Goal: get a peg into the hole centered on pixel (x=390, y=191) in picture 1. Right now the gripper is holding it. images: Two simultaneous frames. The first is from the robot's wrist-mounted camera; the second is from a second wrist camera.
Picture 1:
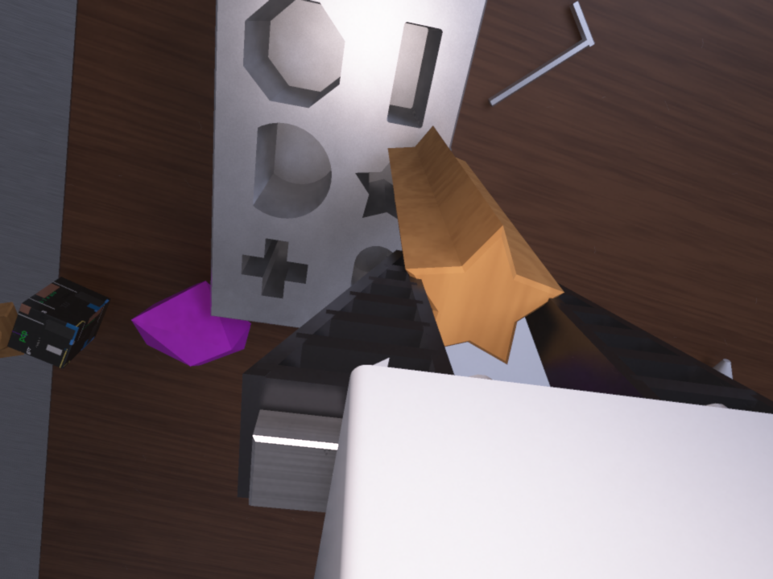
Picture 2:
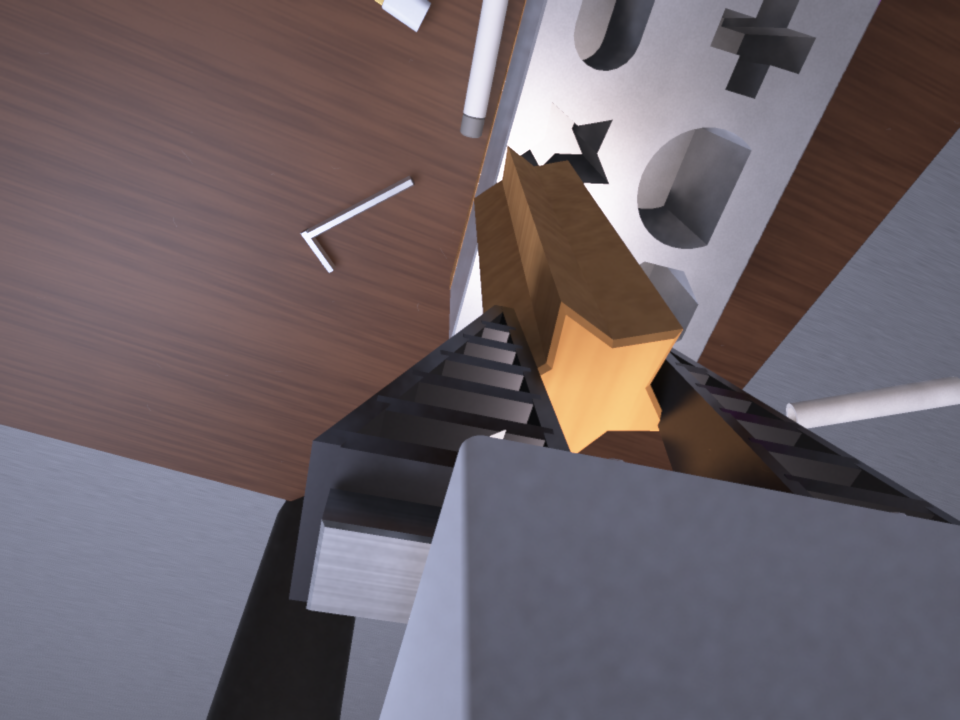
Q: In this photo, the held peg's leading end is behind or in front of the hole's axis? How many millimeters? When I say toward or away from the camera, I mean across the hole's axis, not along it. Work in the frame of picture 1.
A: in front, 11 mm
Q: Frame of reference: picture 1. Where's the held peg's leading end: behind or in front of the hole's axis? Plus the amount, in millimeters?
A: in front, 11 mm
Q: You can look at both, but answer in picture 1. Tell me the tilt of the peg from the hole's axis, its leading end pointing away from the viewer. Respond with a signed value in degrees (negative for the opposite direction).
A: 1
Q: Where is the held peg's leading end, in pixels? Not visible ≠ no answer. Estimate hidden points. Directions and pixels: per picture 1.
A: [423, 167]
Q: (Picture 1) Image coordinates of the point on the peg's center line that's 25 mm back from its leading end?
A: [428, 179]
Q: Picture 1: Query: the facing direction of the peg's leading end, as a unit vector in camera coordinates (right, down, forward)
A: [-0.02, -0.46, 0.89]
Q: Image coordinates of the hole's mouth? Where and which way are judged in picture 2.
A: [568, 155]
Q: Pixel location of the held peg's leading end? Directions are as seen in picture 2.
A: [525, 193]
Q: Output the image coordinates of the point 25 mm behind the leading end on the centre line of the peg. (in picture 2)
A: [531, 212]
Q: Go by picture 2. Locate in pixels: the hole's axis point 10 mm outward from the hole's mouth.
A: [572, 160]
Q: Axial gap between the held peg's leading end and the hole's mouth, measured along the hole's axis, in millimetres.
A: 7 mm
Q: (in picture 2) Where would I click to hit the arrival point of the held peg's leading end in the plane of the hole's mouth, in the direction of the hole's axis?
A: [523, 189]
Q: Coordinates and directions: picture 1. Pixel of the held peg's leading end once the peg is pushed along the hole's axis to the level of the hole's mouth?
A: [422, 163]
